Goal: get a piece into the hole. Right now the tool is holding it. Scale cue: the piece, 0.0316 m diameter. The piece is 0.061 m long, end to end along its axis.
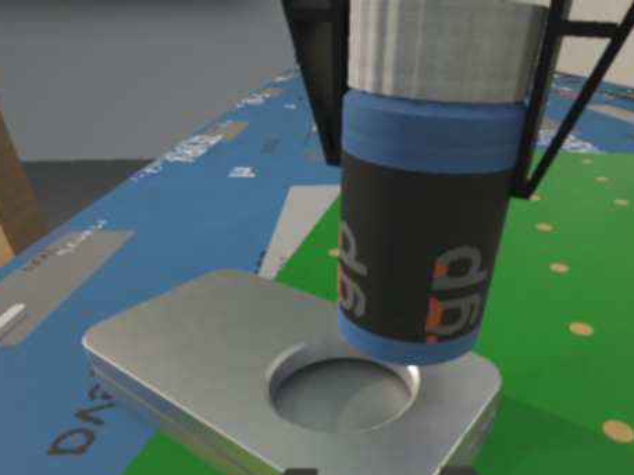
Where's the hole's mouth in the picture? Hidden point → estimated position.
(341, 377)
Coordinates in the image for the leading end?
(406, 329)
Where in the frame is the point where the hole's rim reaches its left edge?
(269, 376)
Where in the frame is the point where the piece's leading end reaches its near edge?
(410, 366)
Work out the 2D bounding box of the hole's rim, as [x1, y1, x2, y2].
[268, 336, 413, 429]
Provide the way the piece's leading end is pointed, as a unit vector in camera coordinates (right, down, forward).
[-0.05, 0.83, 0.55]
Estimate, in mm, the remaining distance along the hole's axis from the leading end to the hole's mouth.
15.6 mm
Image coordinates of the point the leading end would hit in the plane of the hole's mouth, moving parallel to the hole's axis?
(404, 382)
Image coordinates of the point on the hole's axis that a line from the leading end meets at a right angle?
(339, 324)
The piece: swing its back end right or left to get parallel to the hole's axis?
left
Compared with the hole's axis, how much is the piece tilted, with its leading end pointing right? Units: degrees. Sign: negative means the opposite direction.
-4
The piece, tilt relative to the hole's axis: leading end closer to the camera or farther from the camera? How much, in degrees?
0 deg
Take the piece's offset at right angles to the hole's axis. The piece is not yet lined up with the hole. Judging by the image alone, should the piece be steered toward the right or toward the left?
Toward the left
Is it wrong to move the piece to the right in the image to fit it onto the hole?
Yes
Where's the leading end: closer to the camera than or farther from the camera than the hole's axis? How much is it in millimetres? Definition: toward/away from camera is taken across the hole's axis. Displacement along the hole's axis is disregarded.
closer, 2.1 mm
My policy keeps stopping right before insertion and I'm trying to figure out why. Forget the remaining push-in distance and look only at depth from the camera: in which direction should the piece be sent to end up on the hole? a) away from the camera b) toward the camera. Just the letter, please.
a
